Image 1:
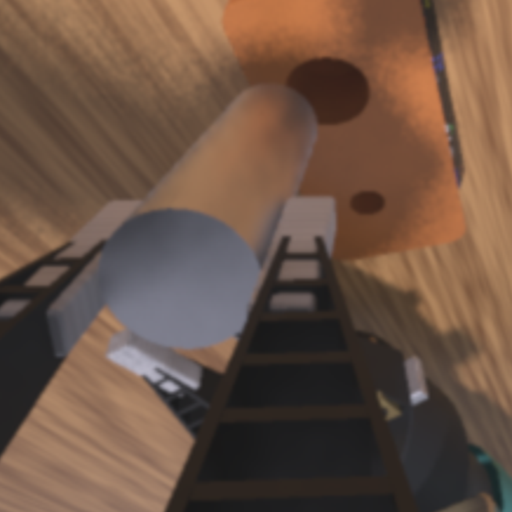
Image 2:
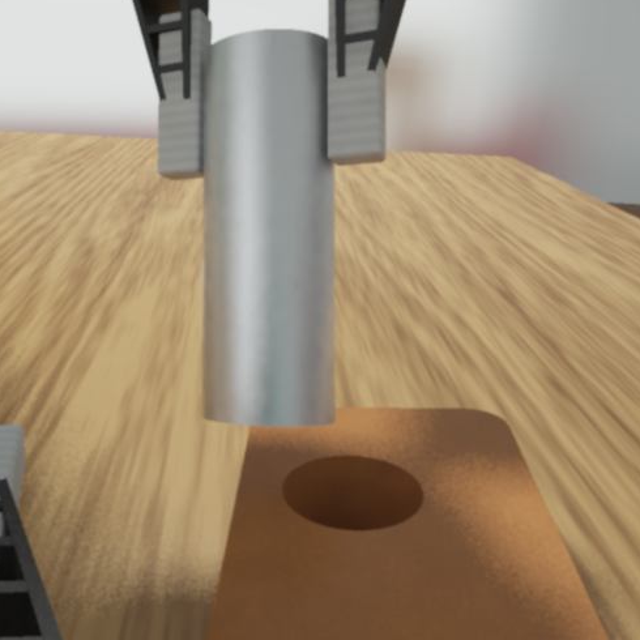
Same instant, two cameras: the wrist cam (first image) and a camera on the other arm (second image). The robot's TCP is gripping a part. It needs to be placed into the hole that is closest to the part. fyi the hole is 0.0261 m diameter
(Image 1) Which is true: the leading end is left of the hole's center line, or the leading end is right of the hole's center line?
left
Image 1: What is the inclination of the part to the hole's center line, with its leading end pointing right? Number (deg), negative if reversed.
+6
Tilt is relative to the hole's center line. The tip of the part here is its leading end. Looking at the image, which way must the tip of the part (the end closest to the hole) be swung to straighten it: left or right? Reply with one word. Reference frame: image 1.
left
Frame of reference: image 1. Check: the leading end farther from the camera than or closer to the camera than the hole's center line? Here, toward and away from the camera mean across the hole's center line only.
farther
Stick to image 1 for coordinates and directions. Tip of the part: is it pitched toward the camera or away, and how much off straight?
Away, 20°
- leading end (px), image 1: x=272, y=126
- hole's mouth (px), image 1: x=327, y=92
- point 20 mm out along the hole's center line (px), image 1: x=325, y=136
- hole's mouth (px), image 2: x=350, y=489
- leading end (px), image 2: x=267, y=418
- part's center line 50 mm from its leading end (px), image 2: x=268, y=165
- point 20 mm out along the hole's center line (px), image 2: x=347, y=394
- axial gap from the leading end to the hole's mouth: 13.8 mm
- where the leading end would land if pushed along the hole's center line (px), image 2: x=271, y=480
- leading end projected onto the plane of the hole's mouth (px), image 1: x=277, y=97
